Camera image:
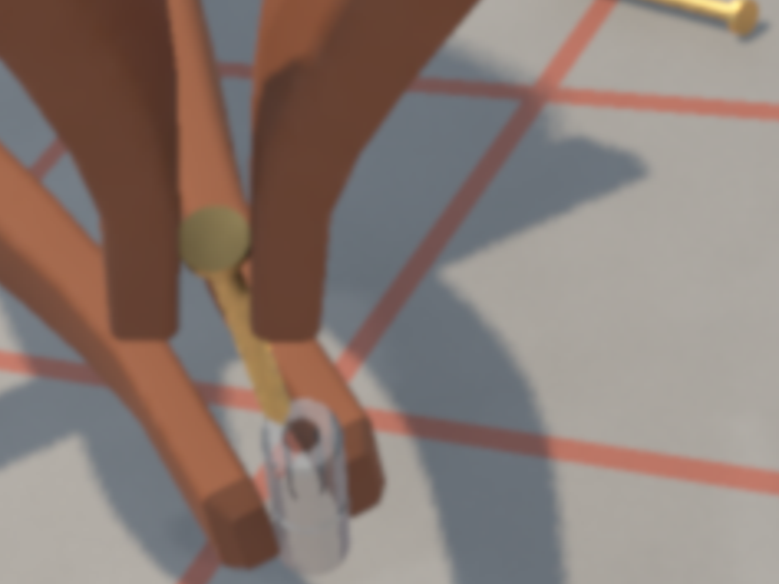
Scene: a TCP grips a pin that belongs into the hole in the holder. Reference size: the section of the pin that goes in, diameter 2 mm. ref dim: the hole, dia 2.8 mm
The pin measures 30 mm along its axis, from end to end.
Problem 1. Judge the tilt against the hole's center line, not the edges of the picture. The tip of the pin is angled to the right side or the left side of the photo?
It is angled to the right side.
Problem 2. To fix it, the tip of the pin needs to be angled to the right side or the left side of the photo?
It needs to be angled to the left side.
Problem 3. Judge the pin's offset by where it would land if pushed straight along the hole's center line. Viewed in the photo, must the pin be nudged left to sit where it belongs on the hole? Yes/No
No
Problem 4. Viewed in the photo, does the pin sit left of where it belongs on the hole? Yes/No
Yes
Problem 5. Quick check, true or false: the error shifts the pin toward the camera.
True
